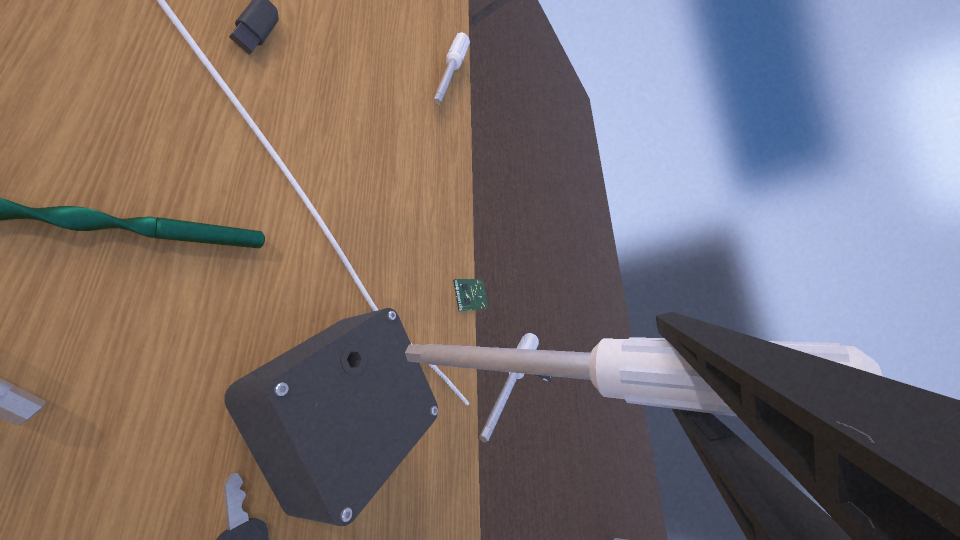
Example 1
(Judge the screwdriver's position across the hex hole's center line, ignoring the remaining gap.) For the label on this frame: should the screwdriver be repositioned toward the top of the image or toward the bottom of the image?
Top
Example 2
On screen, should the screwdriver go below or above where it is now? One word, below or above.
above
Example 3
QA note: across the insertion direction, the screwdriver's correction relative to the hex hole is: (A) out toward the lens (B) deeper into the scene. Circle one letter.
B
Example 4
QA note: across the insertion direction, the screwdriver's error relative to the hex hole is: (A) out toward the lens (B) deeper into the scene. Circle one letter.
A
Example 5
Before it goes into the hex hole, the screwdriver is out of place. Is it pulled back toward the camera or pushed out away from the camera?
Pulled back
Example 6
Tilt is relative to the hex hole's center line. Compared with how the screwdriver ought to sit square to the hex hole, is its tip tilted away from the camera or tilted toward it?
Away from the camera
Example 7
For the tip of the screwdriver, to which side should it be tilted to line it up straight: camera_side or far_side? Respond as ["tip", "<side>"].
["tip", "camera_side"]
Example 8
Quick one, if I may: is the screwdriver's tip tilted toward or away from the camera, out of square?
Away
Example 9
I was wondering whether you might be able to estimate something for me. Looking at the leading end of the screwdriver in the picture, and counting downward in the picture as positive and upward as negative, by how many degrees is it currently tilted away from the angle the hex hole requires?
-9°
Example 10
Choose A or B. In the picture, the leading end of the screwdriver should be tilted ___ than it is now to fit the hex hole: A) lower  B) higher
A
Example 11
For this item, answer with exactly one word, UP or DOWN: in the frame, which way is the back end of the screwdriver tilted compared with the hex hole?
DOWN
